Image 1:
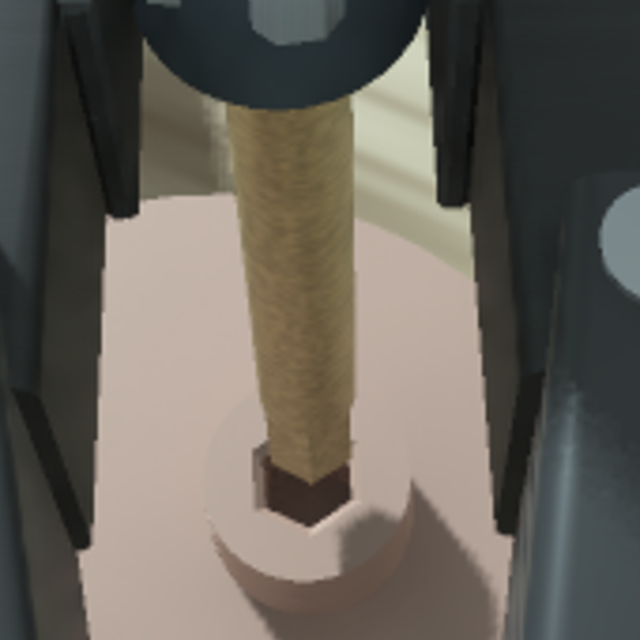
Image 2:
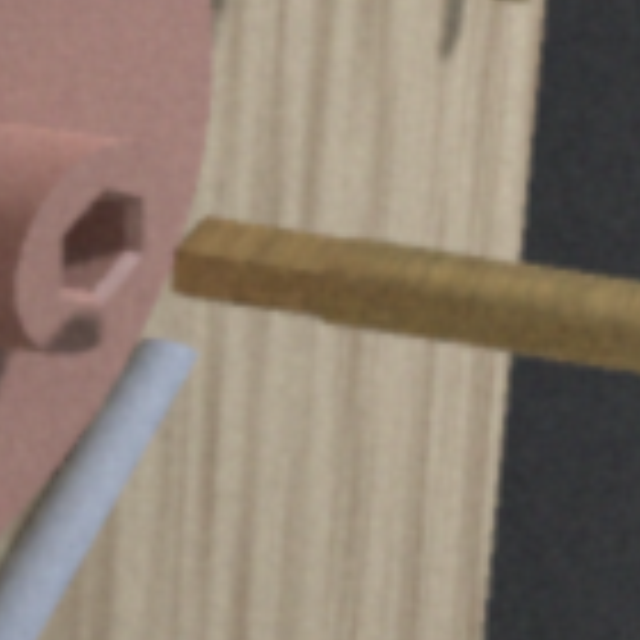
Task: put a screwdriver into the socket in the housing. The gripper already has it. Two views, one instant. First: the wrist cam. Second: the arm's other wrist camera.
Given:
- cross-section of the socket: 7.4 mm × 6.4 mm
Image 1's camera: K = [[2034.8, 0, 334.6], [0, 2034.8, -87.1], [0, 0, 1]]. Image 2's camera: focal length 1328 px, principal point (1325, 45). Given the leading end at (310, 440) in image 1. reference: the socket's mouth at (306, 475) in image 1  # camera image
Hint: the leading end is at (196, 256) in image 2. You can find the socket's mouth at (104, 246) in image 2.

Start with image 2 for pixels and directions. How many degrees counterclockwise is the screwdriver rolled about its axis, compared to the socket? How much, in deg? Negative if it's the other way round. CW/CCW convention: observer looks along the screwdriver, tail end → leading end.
-2.7

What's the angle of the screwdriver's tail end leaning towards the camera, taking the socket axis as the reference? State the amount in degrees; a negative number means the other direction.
-0.8

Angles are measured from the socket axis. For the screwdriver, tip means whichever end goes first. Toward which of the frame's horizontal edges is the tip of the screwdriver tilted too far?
Toward the top edge

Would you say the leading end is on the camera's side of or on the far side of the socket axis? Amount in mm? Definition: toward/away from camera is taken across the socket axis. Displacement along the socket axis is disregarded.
far side, 0.9 mm

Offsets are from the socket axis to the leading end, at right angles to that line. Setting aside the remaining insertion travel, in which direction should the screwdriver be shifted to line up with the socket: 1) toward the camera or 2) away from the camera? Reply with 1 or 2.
1
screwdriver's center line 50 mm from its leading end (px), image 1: (288, 98)
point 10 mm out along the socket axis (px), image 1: (298, 425)
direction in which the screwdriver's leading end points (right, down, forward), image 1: [0.01, 0.57, 0.82]
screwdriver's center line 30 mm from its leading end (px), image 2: (626, 325)
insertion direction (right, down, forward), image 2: [-0.97, -0.17, -0.16]
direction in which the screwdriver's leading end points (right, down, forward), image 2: [-0.96, -0.20, -0.17]
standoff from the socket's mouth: 5.5 mm
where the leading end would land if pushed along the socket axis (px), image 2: (112, 246)
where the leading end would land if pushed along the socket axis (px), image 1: (314, 467)
